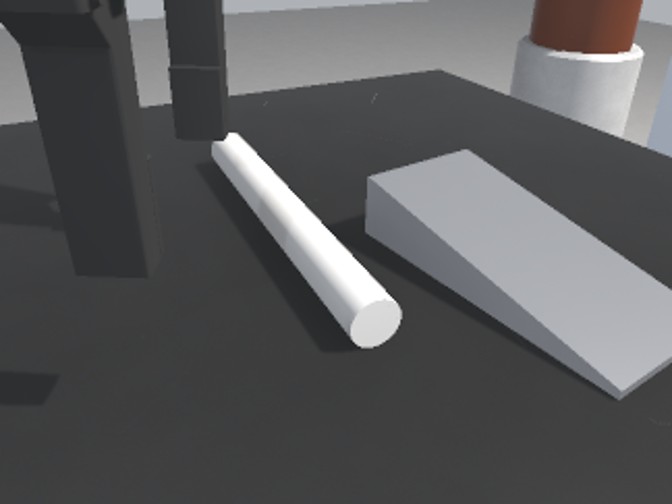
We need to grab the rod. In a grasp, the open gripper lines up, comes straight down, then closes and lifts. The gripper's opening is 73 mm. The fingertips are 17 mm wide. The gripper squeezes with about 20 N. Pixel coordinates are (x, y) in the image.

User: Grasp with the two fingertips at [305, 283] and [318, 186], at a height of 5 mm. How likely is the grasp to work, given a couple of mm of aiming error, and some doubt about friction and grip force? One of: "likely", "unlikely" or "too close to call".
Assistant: unlikely
